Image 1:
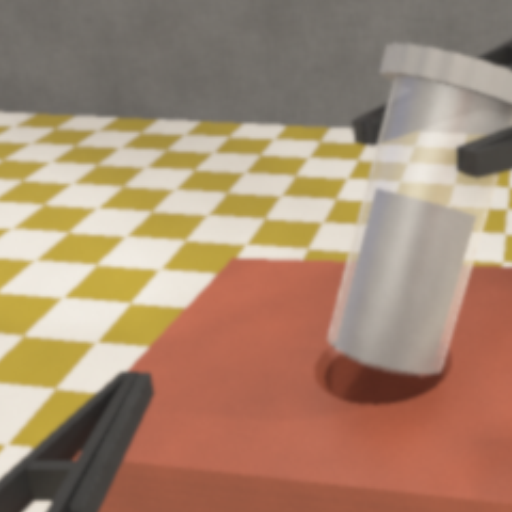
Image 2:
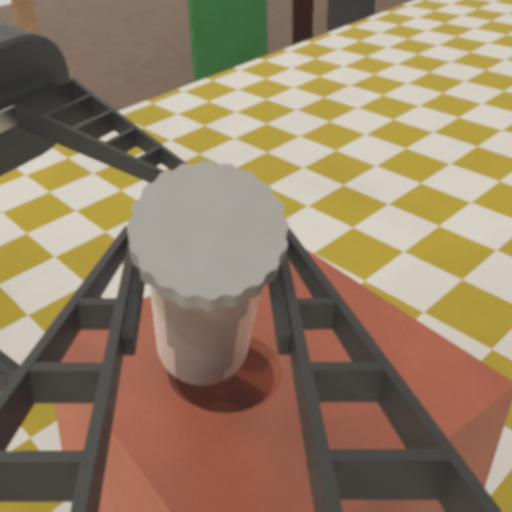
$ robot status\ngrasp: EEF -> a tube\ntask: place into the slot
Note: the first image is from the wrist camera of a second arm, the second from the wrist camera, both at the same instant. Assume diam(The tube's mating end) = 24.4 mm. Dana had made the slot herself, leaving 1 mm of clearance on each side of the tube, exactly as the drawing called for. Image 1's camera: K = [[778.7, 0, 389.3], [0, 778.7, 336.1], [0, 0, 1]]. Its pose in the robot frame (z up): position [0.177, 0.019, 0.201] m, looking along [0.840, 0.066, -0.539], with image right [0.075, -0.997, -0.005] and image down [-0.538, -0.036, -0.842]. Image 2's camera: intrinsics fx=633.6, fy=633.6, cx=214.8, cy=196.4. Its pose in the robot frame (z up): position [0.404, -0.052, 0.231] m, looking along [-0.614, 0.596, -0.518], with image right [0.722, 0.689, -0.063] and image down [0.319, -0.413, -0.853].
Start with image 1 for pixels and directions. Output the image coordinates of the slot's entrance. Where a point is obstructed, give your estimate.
[383, 363]

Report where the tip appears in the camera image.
[383, 356]

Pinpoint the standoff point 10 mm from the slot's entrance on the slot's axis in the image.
[378, 324]

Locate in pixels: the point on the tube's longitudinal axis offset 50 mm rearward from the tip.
[450, 114]

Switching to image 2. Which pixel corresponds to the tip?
[202, 341]

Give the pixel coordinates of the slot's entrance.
[224, 369]

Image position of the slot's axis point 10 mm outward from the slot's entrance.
[225, 339]

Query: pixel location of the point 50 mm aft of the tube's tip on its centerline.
[207, 248]

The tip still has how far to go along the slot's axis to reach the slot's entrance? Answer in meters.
0.006 m

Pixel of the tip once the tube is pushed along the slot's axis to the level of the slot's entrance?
[202, 358]

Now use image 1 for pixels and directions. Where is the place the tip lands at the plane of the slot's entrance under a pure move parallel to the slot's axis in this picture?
[386, 381]

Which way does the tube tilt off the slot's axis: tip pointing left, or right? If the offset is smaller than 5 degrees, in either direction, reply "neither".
Left

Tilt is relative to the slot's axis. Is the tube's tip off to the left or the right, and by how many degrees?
The left, 21°

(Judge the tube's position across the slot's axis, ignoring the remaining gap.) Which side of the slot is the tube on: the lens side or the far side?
the lens side

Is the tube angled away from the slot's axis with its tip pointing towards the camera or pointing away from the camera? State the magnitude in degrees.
Towards, 18 degrees

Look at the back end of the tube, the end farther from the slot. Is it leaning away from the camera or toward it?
Away
